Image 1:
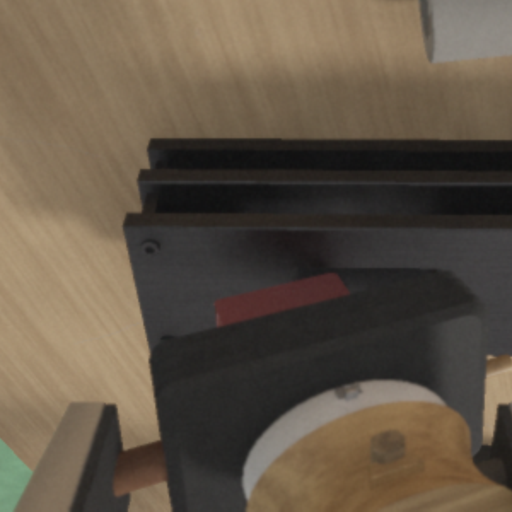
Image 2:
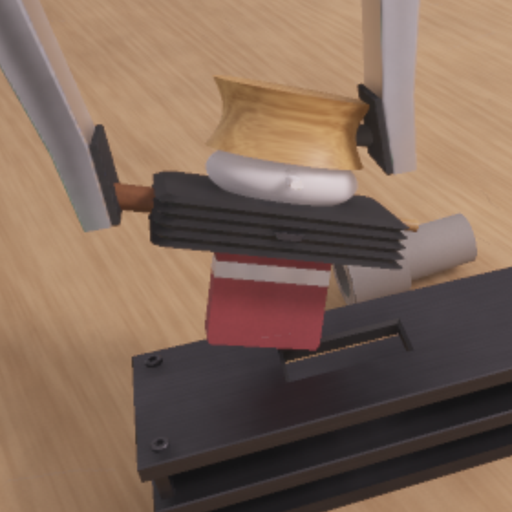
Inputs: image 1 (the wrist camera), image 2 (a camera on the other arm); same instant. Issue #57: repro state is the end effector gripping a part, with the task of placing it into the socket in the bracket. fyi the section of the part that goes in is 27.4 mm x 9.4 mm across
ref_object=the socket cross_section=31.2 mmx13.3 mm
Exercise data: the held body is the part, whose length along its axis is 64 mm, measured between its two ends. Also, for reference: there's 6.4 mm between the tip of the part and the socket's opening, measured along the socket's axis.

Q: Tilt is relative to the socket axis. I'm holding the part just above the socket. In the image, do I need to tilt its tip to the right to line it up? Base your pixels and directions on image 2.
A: Yes
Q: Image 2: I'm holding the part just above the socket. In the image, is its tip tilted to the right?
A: No
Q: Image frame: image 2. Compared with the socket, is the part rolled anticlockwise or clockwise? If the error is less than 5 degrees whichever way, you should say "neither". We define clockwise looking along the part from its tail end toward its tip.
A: neither
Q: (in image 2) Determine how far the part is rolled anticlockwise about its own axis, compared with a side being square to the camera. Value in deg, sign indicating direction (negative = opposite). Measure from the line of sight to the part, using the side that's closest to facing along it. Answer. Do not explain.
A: +9
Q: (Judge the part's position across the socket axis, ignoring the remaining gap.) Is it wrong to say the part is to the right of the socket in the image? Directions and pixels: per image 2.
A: Yes
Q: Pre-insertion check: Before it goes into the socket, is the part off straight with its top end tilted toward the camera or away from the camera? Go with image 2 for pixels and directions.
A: Its top end is tilted 17° away from the camera.
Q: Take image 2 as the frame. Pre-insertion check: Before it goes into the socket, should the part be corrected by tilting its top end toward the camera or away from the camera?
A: Its top end should be tilted 17° toward the camera.
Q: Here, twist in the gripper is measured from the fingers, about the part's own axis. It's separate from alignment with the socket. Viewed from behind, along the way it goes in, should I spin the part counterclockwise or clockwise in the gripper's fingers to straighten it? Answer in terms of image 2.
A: clockwise
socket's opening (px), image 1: x=366, y=290
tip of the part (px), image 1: x=276, y=303
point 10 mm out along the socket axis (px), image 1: x=368, y=327
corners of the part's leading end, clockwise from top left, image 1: x=216, y=299, x=331, y=272, x=333, y=306, x=220, y=335
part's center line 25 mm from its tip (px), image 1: x=315, y=379
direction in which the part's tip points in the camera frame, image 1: [-0.33, -0.31, 0.89]
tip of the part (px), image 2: x=261, y=341
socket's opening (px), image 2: x=345, y=348
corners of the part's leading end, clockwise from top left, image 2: x=206, y=332, x=309, y=338, x=315, y=350, x=209, y=344
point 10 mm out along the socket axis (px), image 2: x=339, y=318
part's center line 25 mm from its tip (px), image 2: x=274, y=246
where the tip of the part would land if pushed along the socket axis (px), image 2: x=266, y=360
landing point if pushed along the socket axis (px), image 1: x=278, y=280
